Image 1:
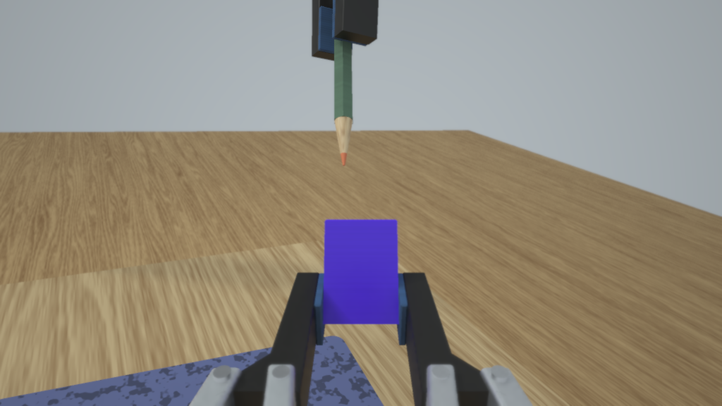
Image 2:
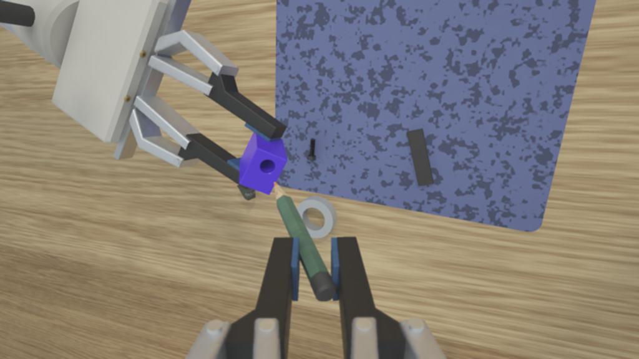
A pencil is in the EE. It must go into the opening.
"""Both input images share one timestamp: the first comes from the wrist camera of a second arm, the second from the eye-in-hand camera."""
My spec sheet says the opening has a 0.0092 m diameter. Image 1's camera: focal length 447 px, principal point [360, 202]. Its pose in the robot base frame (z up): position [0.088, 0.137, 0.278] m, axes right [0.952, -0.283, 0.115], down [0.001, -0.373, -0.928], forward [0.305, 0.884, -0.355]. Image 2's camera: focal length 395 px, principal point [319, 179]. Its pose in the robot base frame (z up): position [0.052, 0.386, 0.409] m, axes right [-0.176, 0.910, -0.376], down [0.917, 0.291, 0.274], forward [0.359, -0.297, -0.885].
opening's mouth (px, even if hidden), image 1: [349, 223]
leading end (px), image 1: [343, 165]
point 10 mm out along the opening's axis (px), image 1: [349, 198]
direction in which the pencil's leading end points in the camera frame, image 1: [0.02, 0.93, -0.36]
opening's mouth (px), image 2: [267, 166]
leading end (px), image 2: [274, 182]
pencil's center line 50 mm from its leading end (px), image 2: [300, 237]
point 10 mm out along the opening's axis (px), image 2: [268, 173]
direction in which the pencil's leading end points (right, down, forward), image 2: [-0.32, -0.48, 0.82]
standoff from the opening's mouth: 23.7 mm
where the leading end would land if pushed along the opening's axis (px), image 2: [272, 164]
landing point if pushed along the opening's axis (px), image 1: [343, 224]

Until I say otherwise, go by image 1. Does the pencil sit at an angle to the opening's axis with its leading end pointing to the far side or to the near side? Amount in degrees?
near side, 10 degrees

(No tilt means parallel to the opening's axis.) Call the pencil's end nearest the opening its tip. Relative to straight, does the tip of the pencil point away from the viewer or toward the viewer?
toward

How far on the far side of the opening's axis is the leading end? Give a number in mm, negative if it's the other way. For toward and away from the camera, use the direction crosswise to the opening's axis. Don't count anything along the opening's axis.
2.0

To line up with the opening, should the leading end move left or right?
right

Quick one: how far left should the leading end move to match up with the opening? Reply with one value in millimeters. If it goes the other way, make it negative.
-2.2

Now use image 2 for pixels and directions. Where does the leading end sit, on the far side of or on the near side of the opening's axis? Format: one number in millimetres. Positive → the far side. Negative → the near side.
-0.8

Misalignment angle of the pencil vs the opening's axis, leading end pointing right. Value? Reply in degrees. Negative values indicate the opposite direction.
-9

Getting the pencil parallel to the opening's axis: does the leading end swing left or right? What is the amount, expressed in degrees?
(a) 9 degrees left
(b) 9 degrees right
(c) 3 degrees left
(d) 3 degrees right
b
